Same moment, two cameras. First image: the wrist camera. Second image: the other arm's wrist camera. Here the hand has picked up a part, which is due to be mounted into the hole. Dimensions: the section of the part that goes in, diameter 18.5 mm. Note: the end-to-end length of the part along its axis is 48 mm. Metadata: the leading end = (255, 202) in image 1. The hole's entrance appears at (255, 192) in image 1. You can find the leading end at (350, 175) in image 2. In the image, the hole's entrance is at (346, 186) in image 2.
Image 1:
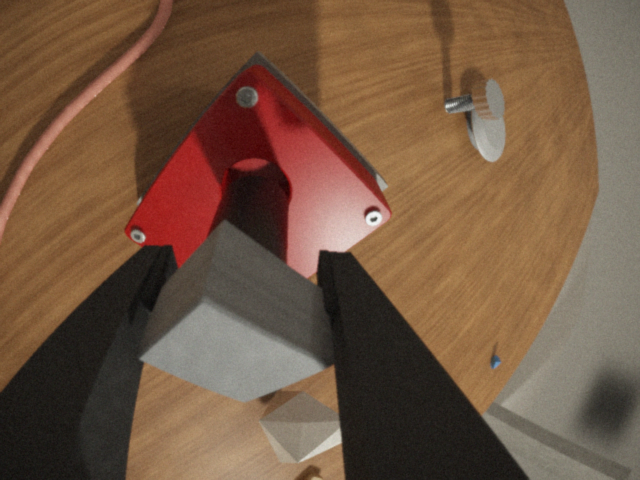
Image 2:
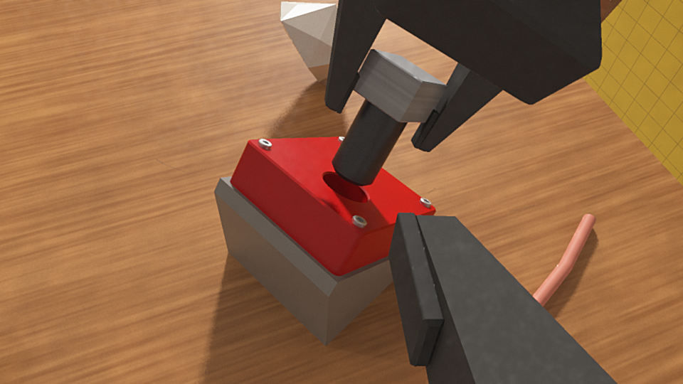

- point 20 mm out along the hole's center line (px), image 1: (245, 234)
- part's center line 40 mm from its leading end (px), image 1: (233, 325)
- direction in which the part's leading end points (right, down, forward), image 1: [-0.07, -0.62, 0.78]
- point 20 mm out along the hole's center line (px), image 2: (369, 144)
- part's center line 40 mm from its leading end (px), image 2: (399, 87)
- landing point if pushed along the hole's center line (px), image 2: (344, 185)
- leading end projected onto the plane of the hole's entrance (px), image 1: (257, 194)
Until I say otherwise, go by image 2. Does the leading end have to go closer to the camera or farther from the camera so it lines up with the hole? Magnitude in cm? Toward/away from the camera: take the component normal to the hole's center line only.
closer, 0.04 cm
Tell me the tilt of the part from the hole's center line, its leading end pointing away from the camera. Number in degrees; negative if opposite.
-0.1
